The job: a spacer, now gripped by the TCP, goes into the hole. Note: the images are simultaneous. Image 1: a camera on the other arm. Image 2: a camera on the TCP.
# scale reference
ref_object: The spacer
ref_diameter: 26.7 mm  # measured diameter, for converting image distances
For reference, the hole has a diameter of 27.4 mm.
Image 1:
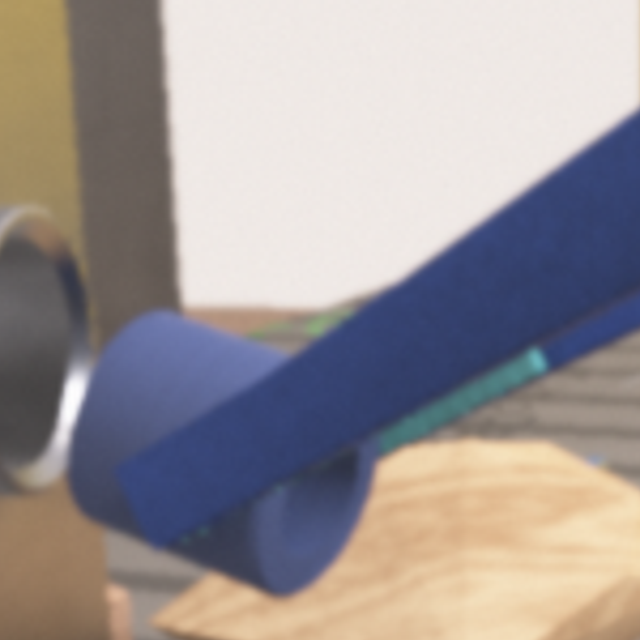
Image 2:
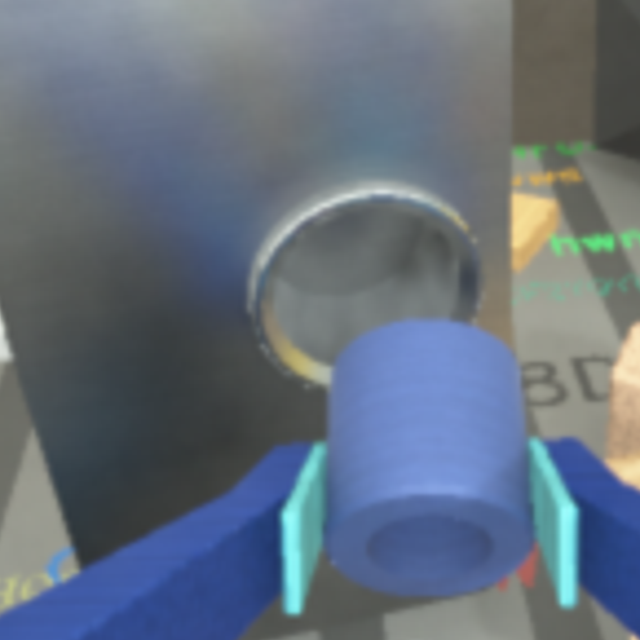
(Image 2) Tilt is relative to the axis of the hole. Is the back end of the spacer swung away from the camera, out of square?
Yes

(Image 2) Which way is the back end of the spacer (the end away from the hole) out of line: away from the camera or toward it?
Away from the camera

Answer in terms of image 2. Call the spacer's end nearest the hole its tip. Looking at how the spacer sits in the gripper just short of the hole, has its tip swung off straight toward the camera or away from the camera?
Its tip has swung 11° toward the camera.

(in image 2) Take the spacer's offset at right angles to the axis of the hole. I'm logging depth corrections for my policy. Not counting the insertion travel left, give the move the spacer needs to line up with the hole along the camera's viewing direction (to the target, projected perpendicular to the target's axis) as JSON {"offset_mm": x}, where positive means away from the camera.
{"offset_mm": -9.8}

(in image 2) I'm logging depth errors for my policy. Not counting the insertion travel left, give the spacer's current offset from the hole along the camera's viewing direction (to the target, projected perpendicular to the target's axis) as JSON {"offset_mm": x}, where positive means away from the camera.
{"offset_mm": 9.8}

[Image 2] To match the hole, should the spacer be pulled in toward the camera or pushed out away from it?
Pulled in

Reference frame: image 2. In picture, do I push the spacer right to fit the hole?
No

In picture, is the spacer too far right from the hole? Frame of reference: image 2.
Yes

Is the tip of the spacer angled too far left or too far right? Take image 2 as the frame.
Too far right

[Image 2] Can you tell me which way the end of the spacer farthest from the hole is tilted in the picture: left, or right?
Left
